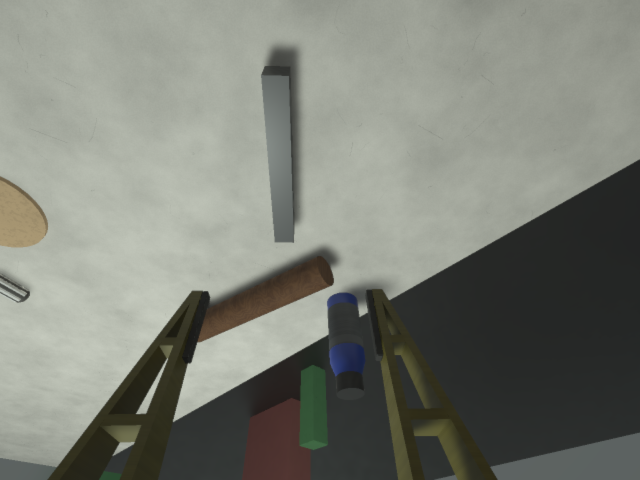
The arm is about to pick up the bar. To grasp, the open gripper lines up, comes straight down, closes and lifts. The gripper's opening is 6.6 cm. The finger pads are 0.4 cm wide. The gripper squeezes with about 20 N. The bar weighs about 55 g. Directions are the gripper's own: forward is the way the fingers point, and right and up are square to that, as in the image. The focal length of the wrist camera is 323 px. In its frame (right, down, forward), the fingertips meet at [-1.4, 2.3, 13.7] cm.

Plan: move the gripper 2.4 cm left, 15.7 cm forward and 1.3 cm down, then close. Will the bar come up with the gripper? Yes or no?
Yes
